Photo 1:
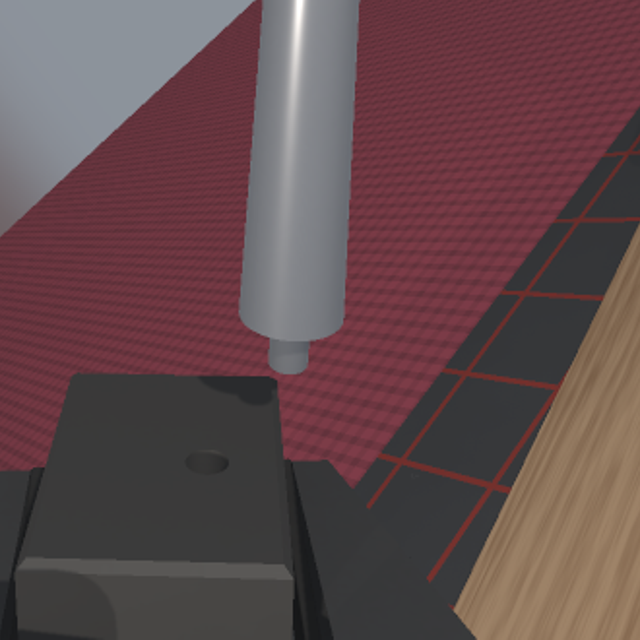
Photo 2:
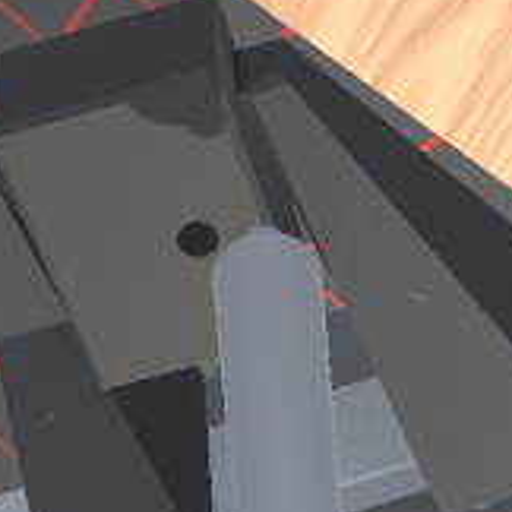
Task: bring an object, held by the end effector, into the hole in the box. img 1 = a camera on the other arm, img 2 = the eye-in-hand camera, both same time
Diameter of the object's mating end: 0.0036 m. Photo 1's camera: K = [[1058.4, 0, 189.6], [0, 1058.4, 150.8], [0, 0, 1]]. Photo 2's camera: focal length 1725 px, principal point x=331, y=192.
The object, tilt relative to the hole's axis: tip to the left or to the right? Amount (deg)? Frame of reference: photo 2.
2 deg left
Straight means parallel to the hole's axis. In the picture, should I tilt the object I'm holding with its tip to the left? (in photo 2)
No
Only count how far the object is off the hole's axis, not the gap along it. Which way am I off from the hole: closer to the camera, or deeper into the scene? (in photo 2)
Closer to the camera.
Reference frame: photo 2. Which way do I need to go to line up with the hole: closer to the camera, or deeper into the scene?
Deeper into the scene.
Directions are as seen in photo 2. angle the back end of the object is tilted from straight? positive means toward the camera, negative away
-3°
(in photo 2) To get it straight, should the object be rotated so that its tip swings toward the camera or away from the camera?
Away from the camera
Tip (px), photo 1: x=287, y=364
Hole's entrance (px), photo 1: x=207, y=461
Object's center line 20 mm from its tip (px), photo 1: x=300, y=159
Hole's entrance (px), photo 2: x=197, y=239
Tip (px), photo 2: x=263, y=240
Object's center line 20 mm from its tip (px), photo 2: x=277, y=391
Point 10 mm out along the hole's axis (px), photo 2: x=196, y=301
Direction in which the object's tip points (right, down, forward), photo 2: [-0.09, -0.57, 0.82]
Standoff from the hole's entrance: 8.3 mm
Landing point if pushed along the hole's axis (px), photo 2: x=261, y=191
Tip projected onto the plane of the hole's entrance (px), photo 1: x=285, y=443
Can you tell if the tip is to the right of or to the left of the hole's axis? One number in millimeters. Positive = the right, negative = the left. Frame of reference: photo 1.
+7.1
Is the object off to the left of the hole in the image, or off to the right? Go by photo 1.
It's off to the right.
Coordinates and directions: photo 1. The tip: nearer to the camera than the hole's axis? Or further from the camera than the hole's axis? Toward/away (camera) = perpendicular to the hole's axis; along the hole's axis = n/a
Further
